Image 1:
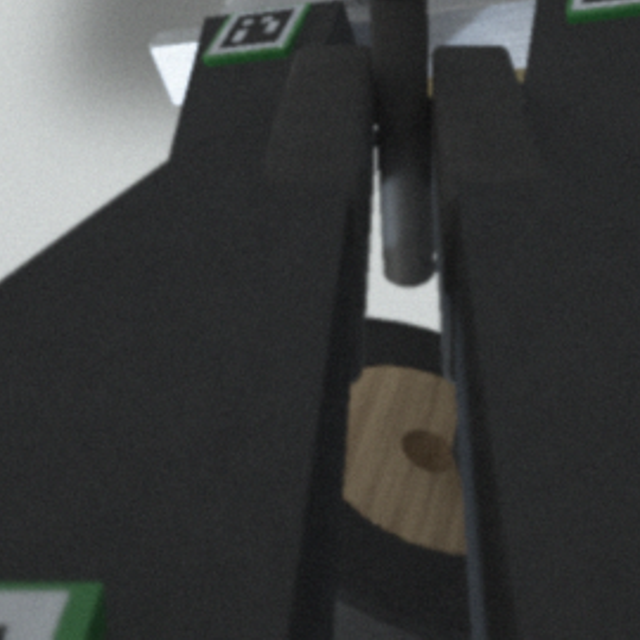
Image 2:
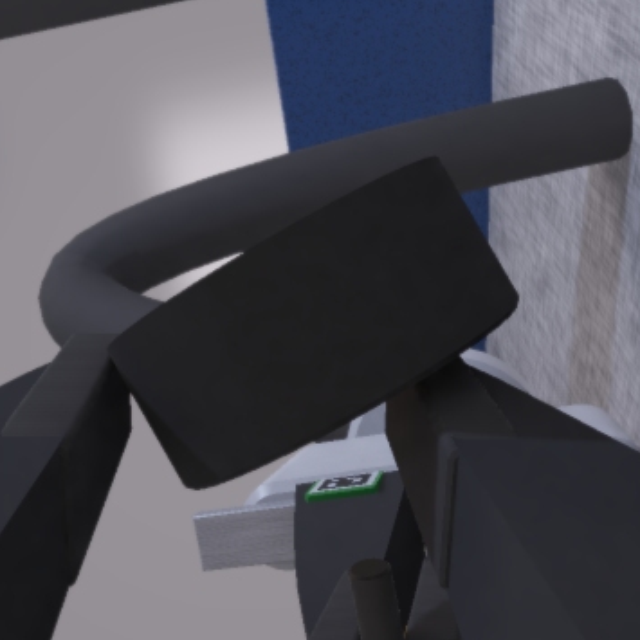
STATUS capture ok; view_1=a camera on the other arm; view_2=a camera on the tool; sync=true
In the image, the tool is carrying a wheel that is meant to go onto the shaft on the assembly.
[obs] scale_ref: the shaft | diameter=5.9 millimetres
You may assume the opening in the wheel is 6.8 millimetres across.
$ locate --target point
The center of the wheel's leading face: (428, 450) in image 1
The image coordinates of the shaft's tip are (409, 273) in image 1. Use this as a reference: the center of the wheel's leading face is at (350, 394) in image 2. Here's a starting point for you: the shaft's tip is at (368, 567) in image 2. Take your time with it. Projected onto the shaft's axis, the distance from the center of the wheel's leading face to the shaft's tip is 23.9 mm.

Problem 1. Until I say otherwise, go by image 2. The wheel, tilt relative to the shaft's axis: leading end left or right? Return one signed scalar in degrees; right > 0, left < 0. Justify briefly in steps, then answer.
Leading end at (350, 394)
20 mm back along its center line: (275, 265)
If it were straight, that would be at (322, 248)
The difference has a component of 49.8 px left
At about 7.58 px/mm, that's 49.8 / 7.58 = 6.6 mm
Its back end leans asin(6.6 / 20) = 19° that way, so its leading end points right
=> 19

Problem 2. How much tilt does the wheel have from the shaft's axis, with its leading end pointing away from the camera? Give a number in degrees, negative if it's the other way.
-9

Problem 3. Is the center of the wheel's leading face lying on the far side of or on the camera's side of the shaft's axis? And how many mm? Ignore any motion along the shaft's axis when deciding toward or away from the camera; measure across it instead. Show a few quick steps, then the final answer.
Leading end at (350, 394), shaft at (368, 567)
Gap along the axis ≈ 23.9 mm
Pushed straight on, it lands at (380, 558)
Its miss has a component of 7.3 px away from the camera
Scale that way ≈ 3.37 px/mm
Offset = 7.3 / 3.37 = 2.2 mm
=> Far side, 2.2 mm

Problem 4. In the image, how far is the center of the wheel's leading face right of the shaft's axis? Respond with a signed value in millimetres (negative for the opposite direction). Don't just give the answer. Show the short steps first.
Leading end at (350, 394), shaft at (368, 567)
Gap along the axis ≈ 23.9 mm
Pushed straight on, it lands at (380, 558)
Its miss has a component of 13.6 px right
Scale that way ≈ 7.29 px/mm
Offset = 13.6 / 7.29 = 1.9 mm
=> 1.9

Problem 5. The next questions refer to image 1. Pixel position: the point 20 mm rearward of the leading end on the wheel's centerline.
(375, 575)

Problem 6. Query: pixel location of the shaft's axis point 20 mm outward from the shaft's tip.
(415, 410)

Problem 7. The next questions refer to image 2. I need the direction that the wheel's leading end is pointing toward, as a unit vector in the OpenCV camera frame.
[0.50, 0.87, -0.02]

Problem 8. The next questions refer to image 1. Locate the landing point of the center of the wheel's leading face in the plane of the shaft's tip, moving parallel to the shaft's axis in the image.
(422, 287)

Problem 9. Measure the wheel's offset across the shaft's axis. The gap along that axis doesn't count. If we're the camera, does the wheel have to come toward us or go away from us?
away from us

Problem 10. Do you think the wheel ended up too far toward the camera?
Yes

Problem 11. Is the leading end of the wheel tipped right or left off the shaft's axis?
Right

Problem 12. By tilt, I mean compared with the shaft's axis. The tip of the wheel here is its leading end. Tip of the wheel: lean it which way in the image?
Left
